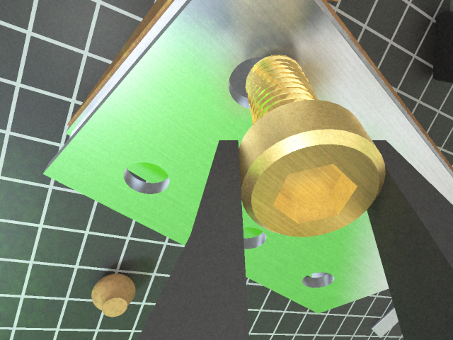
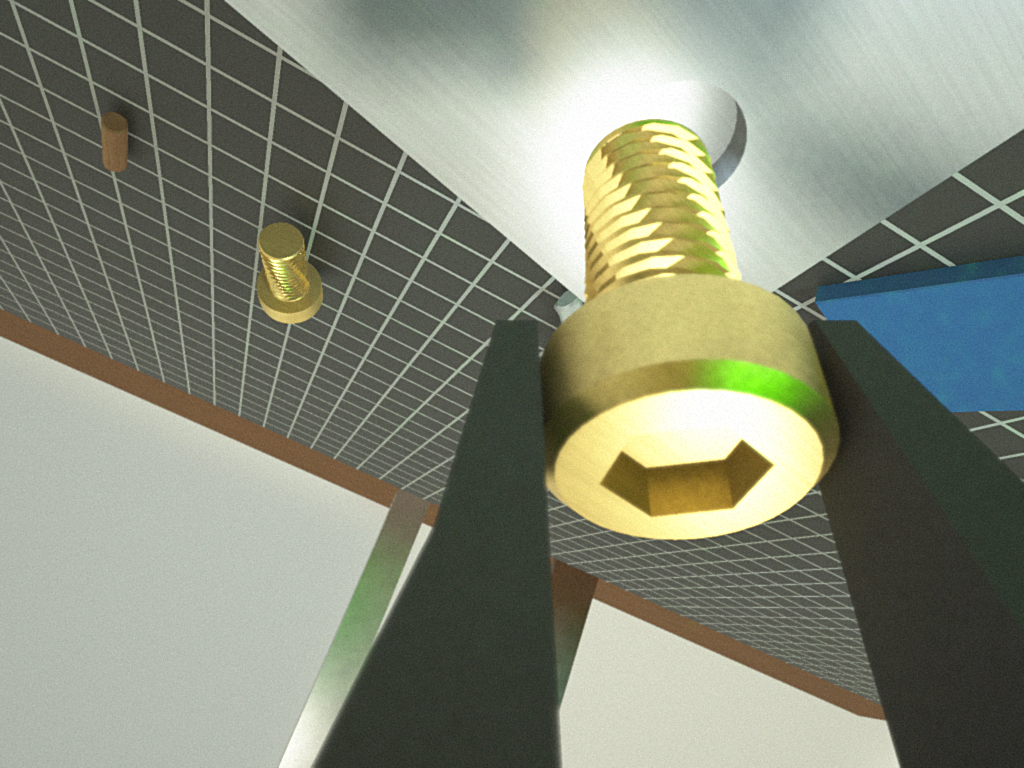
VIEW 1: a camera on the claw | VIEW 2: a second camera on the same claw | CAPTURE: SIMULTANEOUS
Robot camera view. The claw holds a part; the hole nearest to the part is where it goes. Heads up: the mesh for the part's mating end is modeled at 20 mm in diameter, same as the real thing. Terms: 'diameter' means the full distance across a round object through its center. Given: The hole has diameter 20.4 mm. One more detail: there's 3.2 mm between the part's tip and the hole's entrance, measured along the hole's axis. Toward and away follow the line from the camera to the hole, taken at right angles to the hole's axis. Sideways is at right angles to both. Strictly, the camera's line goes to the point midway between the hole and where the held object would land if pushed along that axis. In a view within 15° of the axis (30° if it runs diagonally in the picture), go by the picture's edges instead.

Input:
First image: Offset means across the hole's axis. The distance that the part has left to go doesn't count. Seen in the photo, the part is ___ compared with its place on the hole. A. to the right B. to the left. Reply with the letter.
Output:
A
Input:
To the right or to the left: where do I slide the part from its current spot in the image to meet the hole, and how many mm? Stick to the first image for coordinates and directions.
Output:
To the left, 5.7 mm
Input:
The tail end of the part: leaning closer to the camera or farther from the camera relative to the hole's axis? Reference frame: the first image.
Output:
closer
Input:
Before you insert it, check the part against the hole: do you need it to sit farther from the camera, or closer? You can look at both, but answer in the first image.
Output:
Farther
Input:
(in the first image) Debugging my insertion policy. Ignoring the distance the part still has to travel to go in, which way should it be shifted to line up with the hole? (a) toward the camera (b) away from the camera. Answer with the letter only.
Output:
b
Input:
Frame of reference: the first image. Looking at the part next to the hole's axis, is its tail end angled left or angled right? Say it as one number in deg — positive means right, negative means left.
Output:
4
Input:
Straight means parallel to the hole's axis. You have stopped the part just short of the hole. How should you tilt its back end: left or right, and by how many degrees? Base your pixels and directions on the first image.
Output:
Left, 4°
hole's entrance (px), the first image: [257, 84]
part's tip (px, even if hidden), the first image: [274, 82]
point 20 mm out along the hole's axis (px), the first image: [261, 118]
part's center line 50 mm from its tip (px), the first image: [308, 180]
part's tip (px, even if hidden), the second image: [645, 174]
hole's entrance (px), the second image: [679, 147]
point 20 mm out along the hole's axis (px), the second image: [704, 217]
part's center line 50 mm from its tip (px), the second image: [679, 435]
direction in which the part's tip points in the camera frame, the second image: [0.05, -0.75, 0.65]
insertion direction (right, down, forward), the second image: [0.00, -0.70, 0.71]
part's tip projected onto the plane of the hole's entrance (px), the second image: [643, 164]
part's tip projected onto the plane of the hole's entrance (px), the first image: [273, 77]
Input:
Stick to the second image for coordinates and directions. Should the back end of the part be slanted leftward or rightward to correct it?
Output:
It should be slanted rightward.
